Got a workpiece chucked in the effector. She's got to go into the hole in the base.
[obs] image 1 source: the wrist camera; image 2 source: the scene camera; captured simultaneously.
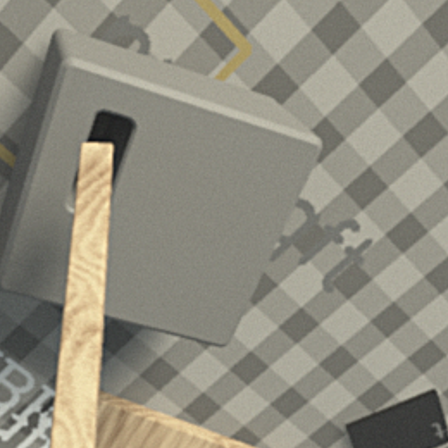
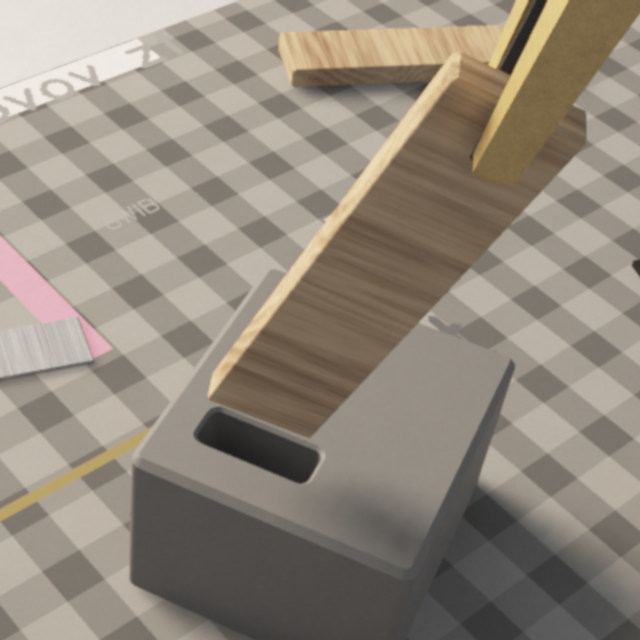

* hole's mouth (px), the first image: [99, 165]
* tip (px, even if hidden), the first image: [96, 182]
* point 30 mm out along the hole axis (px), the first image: [114, 212]
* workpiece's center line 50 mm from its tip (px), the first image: [81, 360]
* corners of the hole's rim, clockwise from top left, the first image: [97, 109], [136, 122], [102, 218], [65, 207]
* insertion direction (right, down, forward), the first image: [-0.06, -0.51, 0.86]
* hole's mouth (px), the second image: [259, 444]
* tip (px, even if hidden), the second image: [260, 407]
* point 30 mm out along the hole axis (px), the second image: [273, 334]
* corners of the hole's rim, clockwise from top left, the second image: [214, 406], [324, 451], [305, 484], [193, 437]
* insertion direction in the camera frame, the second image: [-0.08, 0.67, 0.74]
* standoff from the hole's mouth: 13.0 mm
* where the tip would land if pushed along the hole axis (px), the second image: [254, 452]
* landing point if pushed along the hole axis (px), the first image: [90, 163]
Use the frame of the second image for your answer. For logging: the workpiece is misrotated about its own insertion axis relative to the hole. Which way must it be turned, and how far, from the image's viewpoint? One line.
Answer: clockwise 18 degrees
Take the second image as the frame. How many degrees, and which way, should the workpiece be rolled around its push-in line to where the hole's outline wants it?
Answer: 18° clockwise.
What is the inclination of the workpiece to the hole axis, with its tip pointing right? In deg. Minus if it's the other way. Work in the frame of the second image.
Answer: -20
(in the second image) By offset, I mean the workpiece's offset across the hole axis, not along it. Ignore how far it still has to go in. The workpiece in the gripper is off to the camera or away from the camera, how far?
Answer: To the camera, 2.1 mm.
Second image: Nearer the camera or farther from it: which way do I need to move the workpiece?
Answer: Farther from it.
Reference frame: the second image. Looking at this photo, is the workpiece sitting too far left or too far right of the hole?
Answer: It's sitting too far left.
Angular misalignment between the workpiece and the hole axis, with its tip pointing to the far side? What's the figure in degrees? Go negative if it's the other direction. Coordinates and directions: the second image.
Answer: 9
